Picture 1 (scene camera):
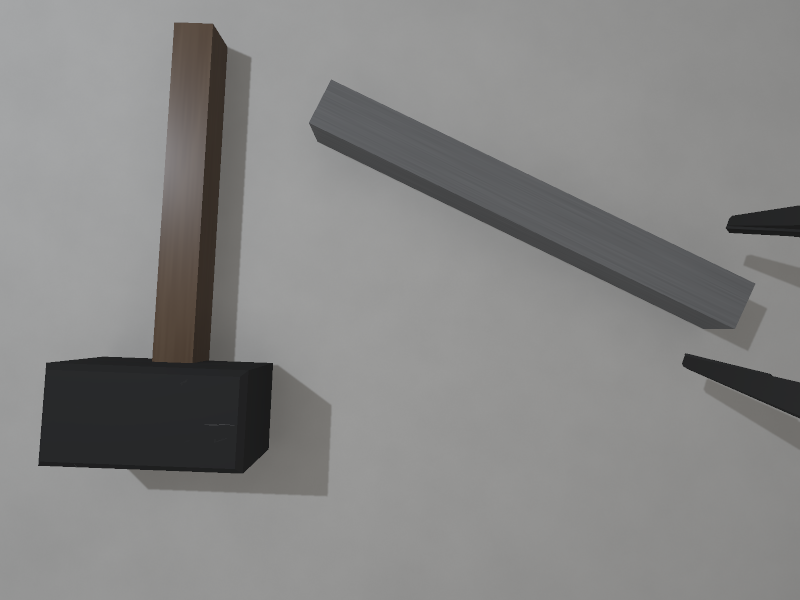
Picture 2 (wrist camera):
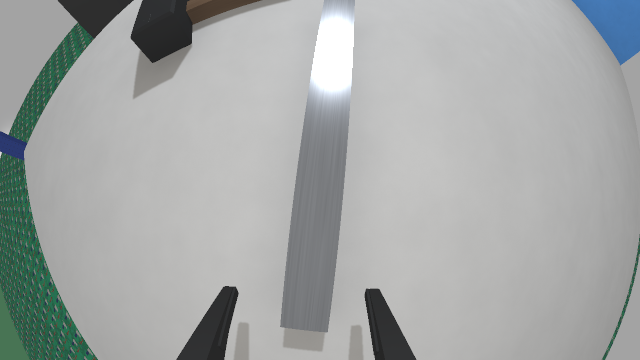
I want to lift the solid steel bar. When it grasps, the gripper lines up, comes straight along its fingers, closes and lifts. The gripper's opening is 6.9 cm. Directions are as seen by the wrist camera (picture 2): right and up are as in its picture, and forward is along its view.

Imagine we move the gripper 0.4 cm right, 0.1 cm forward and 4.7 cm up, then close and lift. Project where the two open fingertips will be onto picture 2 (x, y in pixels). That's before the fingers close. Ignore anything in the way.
(238, 206) and (375, 205)

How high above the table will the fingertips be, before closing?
4.1 cm

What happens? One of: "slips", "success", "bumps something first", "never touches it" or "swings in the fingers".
never touches it

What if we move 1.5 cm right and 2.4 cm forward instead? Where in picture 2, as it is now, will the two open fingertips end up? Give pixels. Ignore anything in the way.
(272, 274) and (380, 273)
